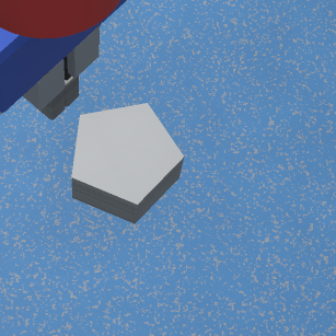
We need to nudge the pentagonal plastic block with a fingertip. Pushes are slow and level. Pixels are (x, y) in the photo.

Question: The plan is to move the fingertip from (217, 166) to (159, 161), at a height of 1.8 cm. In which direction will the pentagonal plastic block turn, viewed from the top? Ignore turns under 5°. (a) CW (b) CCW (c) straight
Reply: c
